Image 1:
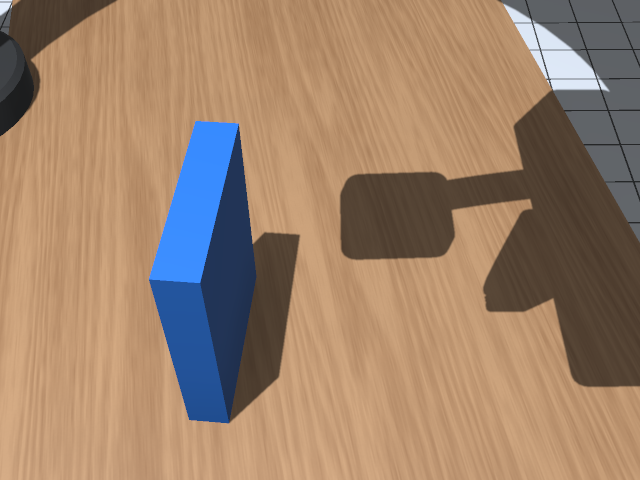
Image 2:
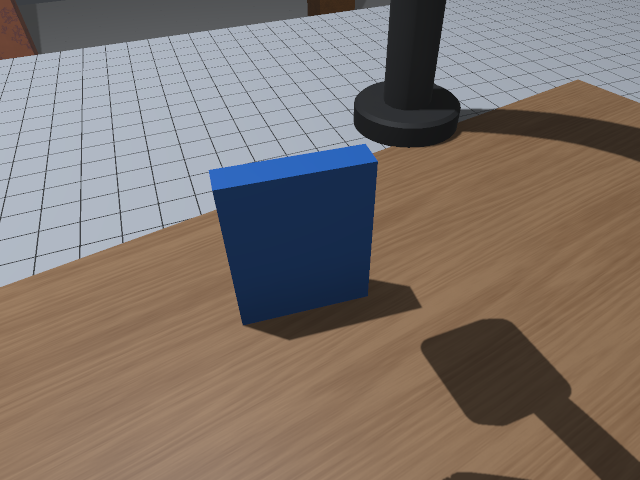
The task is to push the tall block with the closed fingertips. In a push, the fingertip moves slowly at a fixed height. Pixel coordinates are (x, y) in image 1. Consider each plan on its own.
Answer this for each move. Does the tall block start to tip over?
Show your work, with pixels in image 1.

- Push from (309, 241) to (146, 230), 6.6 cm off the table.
Center of mass: (212, 277)
The push is 6.6 cm up, and the edge of the base is 0.8 cm past the center of mass.
Tipping takes table friction over about 0.1, and most tables have more.
Answer: Yes

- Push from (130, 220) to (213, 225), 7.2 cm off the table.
Center of mass: (212, 277)
The push is 7.2 cm up, and the edge of the base is 0.8 cm past the center of mass.
Tipping takes table friction over about 0.1, and most tables have more.
Answer: Yes

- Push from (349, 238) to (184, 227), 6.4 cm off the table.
Center of mass: (212, 277)
The push is 6.4 cm up, and the edge of the base is 0.8 cm past the center of mass.
Tipping takes table friction over about 0.1, and most tables have more.
Answer: Yes
